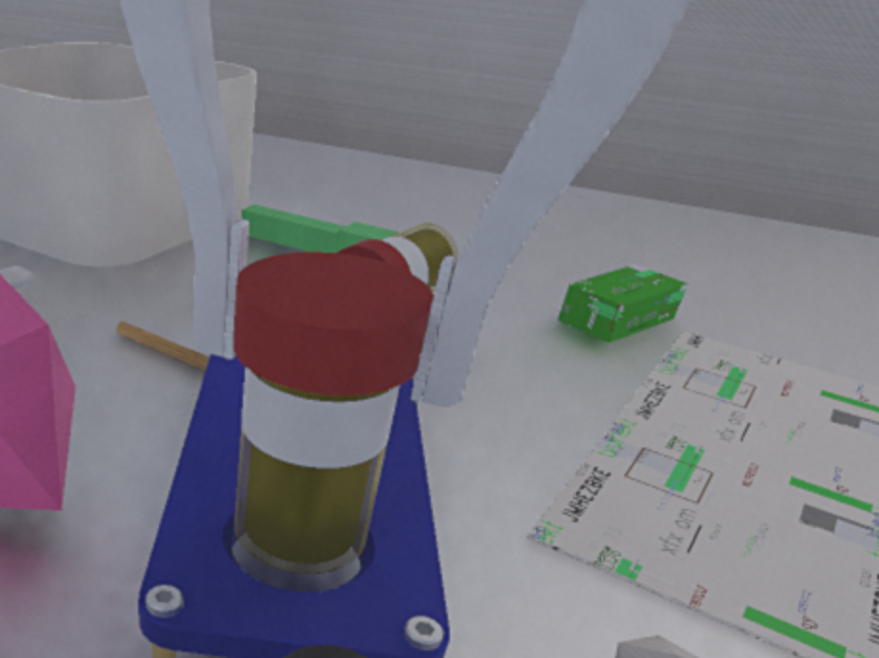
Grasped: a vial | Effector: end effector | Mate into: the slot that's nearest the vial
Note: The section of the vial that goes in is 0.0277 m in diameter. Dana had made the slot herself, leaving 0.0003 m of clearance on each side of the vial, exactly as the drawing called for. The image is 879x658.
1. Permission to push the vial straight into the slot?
Yes. It's lined up and straight, so push it straight in.
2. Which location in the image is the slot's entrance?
(298,539)
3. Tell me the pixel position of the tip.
(299,532)
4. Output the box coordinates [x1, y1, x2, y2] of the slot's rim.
[231, 498, 365, 585]
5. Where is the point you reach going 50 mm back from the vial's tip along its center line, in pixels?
(331,308)
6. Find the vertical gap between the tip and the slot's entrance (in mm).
1.7 mm
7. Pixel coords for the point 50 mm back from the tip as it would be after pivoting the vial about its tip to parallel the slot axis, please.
(331,308)
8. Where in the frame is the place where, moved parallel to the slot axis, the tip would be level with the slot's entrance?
(298,539)
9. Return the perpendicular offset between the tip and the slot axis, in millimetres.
0.0 mm
